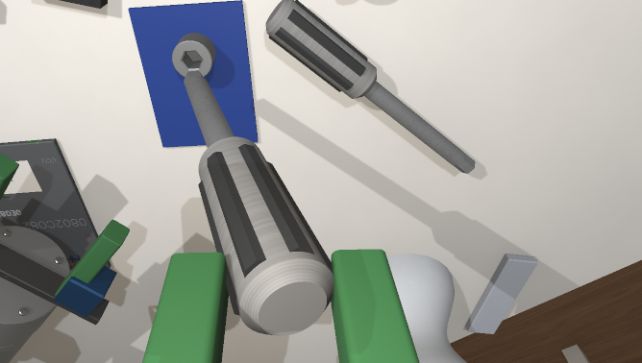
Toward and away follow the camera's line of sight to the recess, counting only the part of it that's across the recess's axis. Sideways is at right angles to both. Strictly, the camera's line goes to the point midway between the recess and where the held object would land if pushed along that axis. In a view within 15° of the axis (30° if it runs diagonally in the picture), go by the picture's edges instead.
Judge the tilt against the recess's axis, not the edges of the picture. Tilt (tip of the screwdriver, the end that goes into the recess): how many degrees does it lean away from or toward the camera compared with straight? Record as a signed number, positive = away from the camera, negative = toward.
13°
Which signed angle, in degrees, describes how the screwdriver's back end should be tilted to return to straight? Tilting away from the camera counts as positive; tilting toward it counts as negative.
+13°
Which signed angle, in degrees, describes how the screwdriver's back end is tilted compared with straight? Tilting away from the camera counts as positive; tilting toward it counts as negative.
-13°
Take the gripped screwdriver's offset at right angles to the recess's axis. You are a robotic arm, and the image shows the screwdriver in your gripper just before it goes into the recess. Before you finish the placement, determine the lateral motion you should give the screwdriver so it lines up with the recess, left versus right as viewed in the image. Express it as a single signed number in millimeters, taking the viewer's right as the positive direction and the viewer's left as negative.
-5 mm
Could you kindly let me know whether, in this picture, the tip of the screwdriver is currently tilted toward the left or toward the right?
The tip is tilted toward the left.
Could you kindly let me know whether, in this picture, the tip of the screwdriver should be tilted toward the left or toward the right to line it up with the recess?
The tip should be tilted toward the right.
